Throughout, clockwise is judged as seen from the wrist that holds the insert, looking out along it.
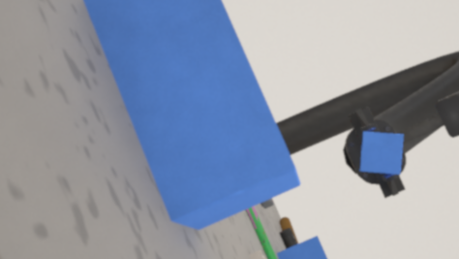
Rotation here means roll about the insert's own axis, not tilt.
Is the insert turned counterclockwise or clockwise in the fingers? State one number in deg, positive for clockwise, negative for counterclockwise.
-28.4
